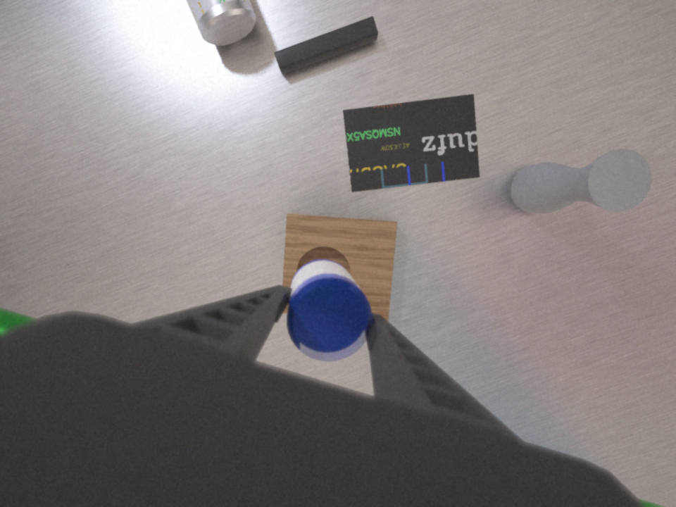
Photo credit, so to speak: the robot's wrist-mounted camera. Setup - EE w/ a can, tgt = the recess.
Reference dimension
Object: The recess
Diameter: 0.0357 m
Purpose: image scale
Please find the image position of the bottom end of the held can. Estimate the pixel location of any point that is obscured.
[322, 289]

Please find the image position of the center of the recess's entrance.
[323, 273]

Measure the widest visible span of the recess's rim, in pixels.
54

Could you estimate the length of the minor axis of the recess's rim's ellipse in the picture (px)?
53

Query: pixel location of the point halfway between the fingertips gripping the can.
[328, 307]

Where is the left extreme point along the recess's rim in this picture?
[296, 273]

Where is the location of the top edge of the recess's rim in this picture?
[323, 246]

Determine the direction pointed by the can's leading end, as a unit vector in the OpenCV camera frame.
[-0.07, -0.11, 0.99]

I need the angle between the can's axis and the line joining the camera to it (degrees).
12

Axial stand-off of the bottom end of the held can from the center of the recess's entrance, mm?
Unclear from nearly end-on: about 70 to 97 mm. A look from the side would help.

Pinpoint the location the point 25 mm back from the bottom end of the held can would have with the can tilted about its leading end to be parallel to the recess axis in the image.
[319, 302]

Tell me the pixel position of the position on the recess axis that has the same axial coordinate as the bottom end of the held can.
[316, 301]

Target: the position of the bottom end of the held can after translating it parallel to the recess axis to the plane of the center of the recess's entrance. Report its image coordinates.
[327, 264]

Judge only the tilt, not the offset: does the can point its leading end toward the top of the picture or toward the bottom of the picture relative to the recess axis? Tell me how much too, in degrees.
0°

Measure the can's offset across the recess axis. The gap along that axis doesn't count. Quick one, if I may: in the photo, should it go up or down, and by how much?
Down, 5.6 mm

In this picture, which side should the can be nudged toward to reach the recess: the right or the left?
It should be nudged toward the left.

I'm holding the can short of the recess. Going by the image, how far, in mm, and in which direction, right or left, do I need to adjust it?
2.8 mm, left

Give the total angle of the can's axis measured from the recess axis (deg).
5
